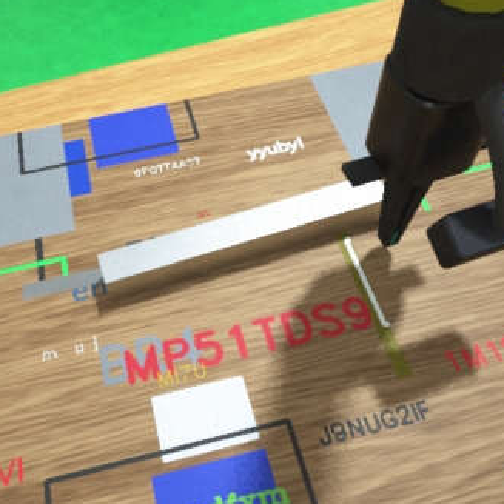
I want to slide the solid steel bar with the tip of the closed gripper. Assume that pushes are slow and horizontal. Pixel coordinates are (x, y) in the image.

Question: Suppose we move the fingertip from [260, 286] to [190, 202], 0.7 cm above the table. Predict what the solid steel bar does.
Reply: It slides, and turns clockwise by about 30° (seen from above).
